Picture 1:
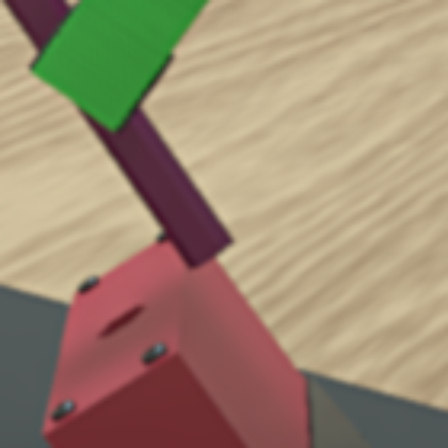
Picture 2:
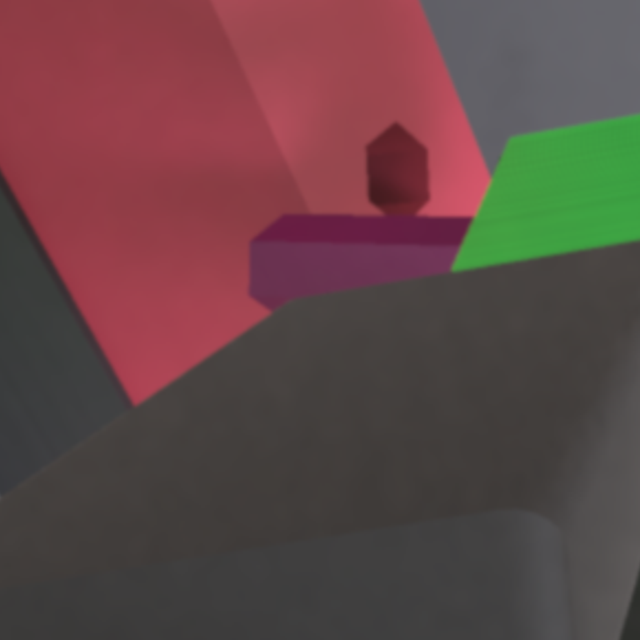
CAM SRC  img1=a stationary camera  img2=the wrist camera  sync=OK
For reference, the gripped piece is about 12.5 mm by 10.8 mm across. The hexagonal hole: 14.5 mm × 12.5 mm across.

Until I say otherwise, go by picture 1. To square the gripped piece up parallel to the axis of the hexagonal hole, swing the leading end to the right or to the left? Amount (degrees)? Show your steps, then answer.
Leading end at [212, 256]
50 mm back along its center line: [86, 75]
If it were straight, that would be at [83, 79]
The difference has a component of 4.9 px to the right
At about 4.44 px/mm, that's 4.9 / 4.44 = 1.1 mm
Its rear end leans asin(1.1 / 50) = 1° that way, so its leading end points to the left
Final answer: 1° right
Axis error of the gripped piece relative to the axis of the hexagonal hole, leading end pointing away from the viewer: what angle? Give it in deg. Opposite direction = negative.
-5
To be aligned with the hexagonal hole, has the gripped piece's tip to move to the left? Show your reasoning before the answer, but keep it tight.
Leading end at [212, 256], hexagonal hole at [121, 321]
Gap along the axis ≈ 2.0 mm
Pushed straight in, it lands at [217, 263]
Its miss has a component of 112.3 px to the right
Scale that way ≈ 4.41 px/mm
Offset = 112.3 / 4.41 = 25.5 mm
Final answer: yes
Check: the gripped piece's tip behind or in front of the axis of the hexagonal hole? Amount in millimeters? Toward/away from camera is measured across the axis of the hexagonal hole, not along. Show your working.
Picture 1: leading end at [212, 256], hexagonal hole at [121, 321]
Picture 2: leading end at [282, 266], hexagonal hole at [398, 174]
Let g be the gap along the axis, d the offset away from picture 1's camera, and s the offset to the right in picture 1
s ≈ 25.5 mm
In picture 1 it looks 0.5 mm out along the axis: 0.98 g + 0.2 d = 0.5
In picture 2 it looks 9.5 mm across the axis (down is positive): 0.81 d + 0.58 s = 9.5
Solving: g = 1.8 mm, d = -6.5 mm
Final answer: 6.5 mm in front
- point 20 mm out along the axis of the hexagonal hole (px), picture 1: [70, 251]
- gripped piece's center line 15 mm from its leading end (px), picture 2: [386, 269]
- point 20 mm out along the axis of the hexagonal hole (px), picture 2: [521, 161]
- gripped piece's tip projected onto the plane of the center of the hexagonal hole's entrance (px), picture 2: [270, 267]
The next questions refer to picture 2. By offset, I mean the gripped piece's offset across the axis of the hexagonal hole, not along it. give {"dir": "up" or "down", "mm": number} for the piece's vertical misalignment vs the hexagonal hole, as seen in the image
{"dir": "down", "mm": 10.3}
